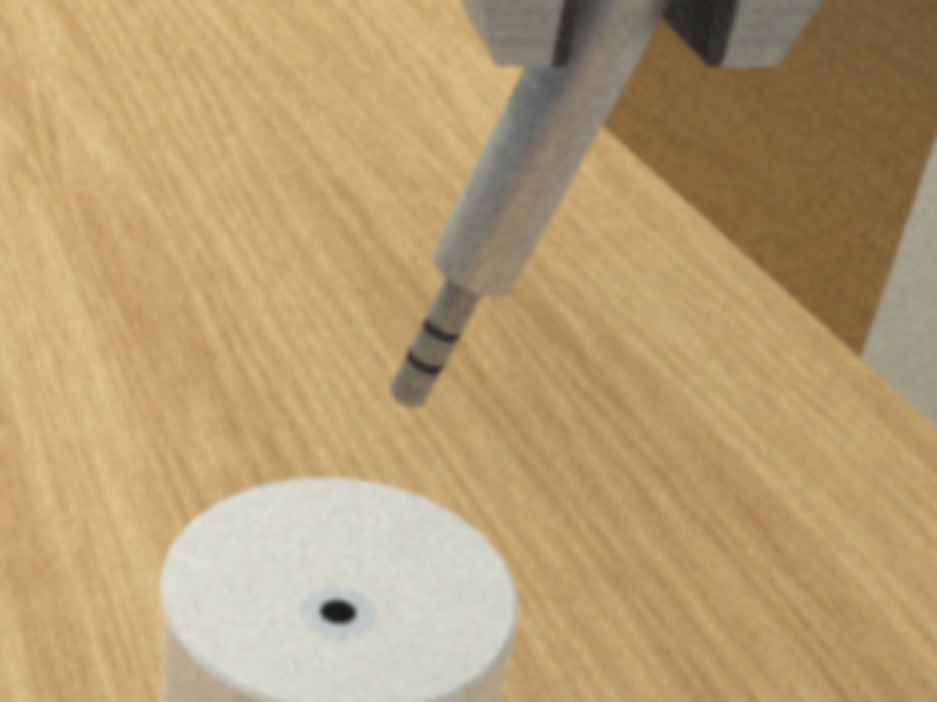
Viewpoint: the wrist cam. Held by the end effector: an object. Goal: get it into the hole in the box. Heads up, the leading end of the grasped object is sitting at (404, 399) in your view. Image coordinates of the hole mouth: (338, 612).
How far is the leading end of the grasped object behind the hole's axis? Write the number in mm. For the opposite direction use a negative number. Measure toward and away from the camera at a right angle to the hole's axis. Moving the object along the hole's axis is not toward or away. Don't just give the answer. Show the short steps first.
Tip at (404, 399), hole at (338, 612)
Gap along the axis ≈ 25.7 mm
Pushed straight in, it lands at (379, 608)
Its miss has a component of 8.8 px away from the viewer
Scale that way ≈ 6.66 px/mm
Offset = 8.8 / 6.66 = 1.3 mm
Final answer: +1.3

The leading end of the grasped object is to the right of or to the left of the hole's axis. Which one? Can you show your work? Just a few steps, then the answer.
Tip at (404, 399), hole at (338, 612)
Gap along the axis ≈ 25.7 mm
Pushed straight in, it lands at (379, 608)
Its miss has a component of 40.2 px to the right
Scale that way ≈ 9.97 px/mm
Offset = 40.2 / 9.97 = 4.0 mm
Final answer: right

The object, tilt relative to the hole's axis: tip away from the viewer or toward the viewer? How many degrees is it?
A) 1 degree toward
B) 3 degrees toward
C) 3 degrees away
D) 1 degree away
B

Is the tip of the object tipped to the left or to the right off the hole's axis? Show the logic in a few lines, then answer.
Tip at (404, 399)
30 mm back along its center line: (559, 103)
If it were straight, that would be at (442, 85)
The difference has a component of 119.7 px to the right
At about 12.91 px/mm, that's 119.7 / 12.91 = 9.3 mm
Its upper end leans asin(9.3 / 30) = 18° that way, so its tip points to the left
Final answer: left

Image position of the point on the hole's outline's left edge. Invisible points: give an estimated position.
(319, 609)

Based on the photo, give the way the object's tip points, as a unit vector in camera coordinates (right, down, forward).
[-0.31, 0.75, 0.58]
